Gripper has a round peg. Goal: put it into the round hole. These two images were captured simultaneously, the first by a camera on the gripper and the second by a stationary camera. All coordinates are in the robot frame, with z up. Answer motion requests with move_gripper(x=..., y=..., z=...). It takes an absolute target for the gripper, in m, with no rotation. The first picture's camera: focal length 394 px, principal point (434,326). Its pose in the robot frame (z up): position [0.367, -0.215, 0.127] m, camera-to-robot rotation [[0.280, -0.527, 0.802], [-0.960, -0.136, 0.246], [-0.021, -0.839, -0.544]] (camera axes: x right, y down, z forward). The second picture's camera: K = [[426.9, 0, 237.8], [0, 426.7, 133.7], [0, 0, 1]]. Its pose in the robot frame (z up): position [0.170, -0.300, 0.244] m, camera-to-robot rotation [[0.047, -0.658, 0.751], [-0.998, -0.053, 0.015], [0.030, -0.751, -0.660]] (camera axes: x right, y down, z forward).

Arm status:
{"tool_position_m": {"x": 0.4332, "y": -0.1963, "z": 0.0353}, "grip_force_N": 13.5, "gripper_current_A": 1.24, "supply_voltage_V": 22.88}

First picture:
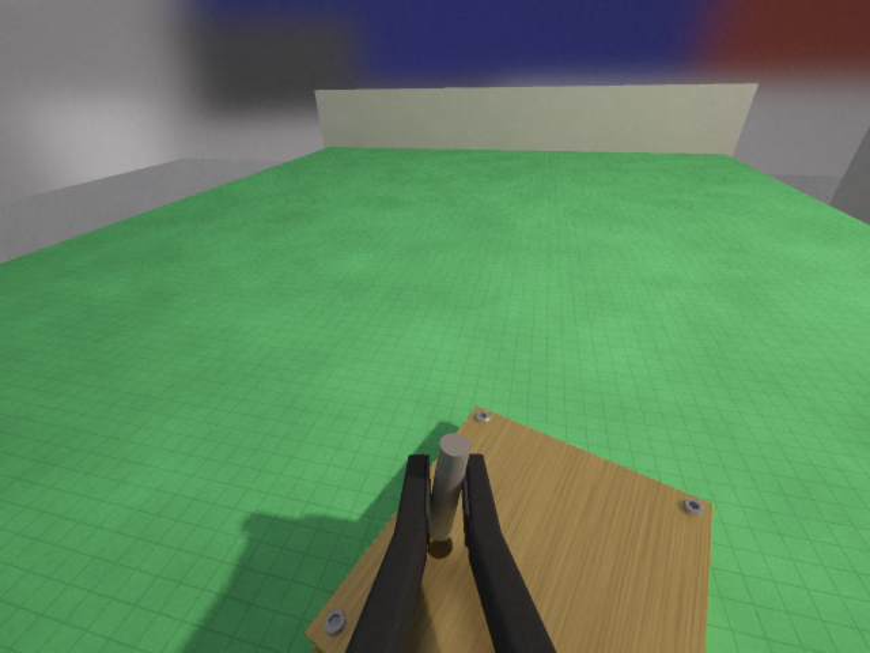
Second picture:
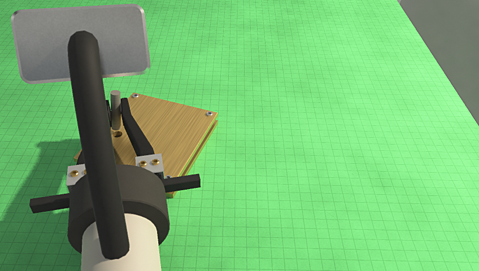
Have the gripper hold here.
move_gripper(x=0.4332, y=-0.1963, z=0.0353)
